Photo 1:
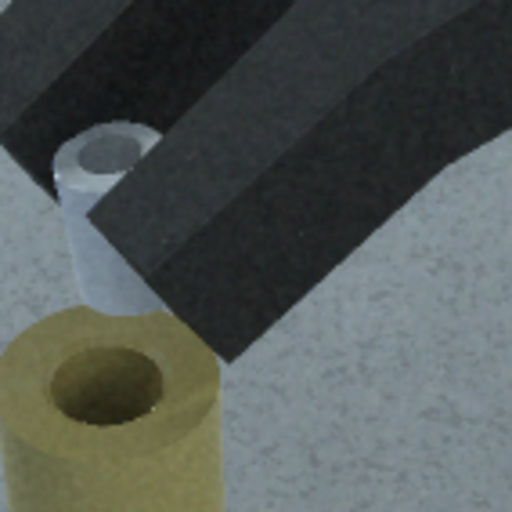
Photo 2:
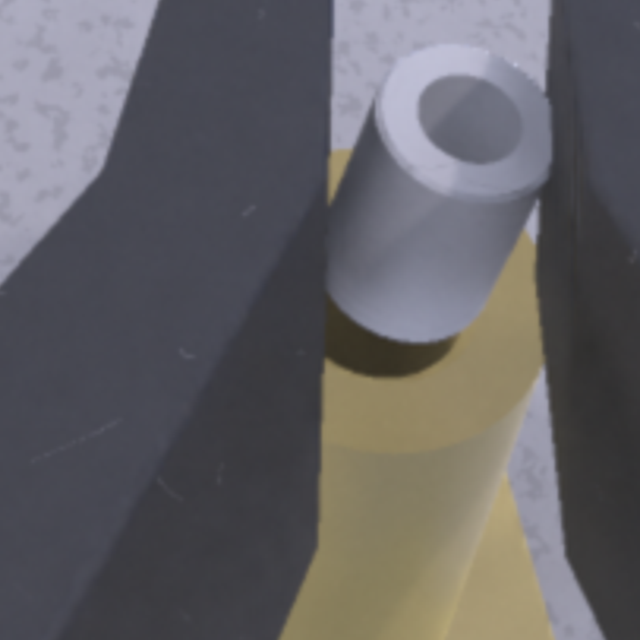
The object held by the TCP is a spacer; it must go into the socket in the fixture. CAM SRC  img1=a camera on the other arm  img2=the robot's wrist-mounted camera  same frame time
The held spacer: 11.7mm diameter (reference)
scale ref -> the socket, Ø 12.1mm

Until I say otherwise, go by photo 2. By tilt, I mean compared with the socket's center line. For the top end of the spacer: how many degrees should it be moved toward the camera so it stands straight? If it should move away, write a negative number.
+4°

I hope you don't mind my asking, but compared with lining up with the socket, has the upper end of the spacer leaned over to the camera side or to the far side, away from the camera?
Far side

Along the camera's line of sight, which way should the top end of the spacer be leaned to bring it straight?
Toward the camera

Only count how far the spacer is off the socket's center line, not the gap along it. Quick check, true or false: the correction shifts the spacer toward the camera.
False

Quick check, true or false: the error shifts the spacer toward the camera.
True

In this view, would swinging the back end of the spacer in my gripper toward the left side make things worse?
No

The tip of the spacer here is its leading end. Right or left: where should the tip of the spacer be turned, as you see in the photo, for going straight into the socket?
right

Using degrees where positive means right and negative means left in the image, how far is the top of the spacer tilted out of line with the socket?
6°
